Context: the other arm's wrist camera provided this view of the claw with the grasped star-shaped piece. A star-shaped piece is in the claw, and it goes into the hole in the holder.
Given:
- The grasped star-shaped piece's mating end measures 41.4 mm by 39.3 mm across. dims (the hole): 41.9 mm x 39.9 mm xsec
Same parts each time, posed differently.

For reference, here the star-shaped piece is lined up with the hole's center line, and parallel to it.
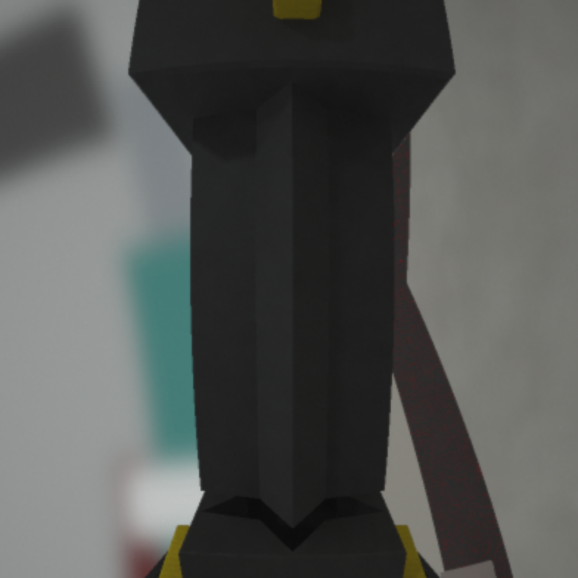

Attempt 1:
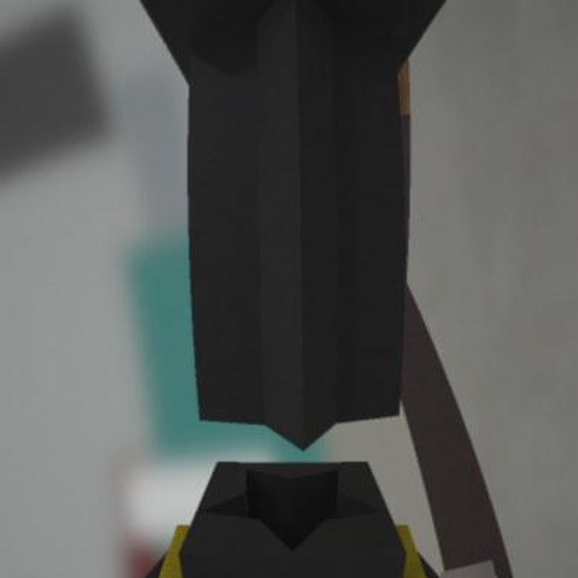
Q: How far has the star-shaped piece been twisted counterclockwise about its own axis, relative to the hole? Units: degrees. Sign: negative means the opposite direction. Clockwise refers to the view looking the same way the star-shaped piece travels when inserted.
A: 1

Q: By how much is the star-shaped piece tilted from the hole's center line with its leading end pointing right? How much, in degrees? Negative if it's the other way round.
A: 1

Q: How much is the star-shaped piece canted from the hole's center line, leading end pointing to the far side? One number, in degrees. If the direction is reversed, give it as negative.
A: 4

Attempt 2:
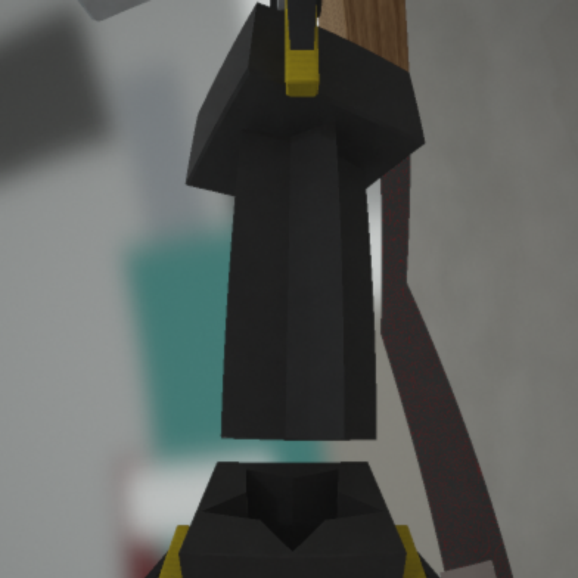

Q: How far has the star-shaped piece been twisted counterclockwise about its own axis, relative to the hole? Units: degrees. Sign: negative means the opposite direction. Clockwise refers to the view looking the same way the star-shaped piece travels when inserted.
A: 27

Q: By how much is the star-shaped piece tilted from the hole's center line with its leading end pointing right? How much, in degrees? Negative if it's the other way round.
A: -1

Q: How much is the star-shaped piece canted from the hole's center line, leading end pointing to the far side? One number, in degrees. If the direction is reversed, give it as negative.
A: -21

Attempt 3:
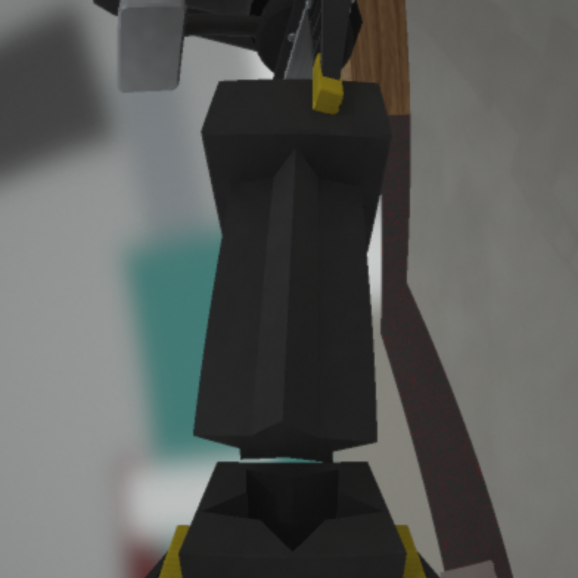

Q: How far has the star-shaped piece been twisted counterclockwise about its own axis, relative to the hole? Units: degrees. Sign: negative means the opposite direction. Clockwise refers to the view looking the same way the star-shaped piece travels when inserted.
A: -1

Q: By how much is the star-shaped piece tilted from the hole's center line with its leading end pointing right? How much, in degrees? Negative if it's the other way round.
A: -2

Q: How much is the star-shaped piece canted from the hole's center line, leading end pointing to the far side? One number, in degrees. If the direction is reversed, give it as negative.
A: -34

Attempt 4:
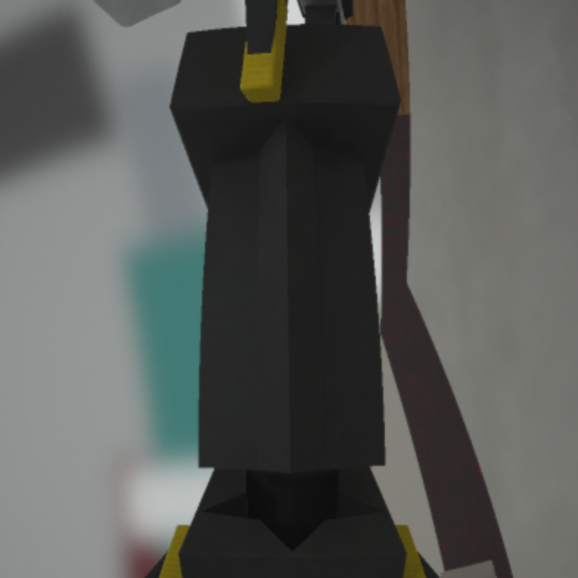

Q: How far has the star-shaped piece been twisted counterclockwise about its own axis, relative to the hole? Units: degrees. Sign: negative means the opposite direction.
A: -1

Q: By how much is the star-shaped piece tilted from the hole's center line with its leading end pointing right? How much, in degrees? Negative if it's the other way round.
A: 1

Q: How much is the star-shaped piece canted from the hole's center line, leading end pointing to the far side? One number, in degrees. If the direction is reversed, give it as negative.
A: -21

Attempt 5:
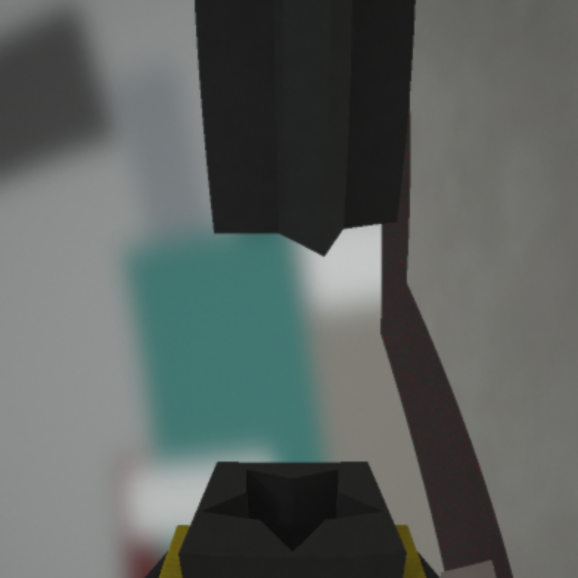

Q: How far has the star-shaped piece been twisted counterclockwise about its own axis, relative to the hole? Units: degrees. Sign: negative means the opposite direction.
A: 9

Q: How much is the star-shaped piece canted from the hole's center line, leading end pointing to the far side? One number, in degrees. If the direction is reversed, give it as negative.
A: 33

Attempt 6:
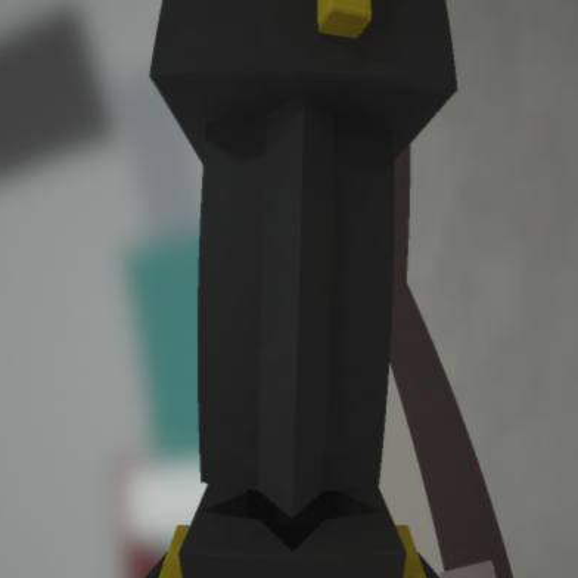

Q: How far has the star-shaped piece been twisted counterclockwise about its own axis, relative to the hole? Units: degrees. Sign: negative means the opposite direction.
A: 1

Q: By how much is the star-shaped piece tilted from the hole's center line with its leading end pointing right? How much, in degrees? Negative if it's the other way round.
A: -2

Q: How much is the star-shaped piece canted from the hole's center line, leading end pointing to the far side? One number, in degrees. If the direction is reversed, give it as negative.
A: -1
